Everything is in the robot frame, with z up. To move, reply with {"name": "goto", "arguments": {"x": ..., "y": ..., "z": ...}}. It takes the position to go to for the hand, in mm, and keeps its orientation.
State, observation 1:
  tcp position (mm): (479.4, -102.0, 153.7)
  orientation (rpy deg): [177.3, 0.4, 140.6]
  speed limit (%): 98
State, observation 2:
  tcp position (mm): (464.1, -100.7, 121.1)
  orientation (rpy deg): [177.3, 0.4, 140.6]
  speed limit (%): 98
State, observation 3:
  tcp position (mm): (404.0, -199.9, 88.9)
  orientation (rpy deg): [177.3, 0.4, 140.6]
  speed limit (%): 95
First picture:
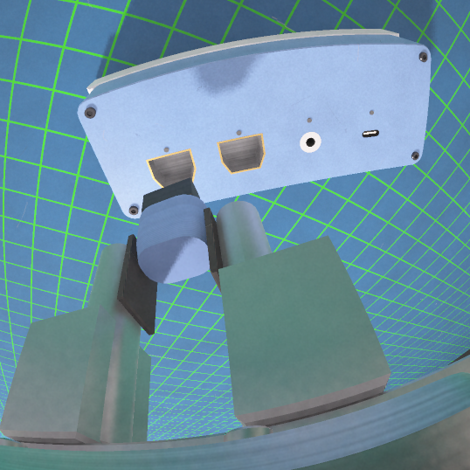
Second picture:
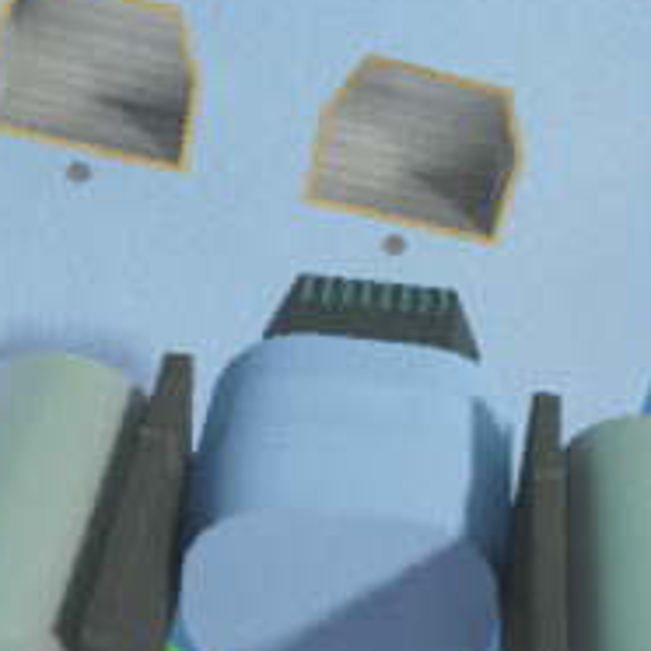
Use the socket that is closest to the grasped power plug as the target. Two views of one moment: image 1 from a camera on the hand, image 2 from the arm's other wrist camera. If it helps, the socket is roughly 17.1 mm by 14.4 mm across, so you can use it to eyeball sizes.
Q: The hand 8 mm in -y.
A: {"name": "goto", "arguments": {"x": 404.0, "y": -207.9, "z": 88.9}}
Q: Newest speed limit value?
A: 95%
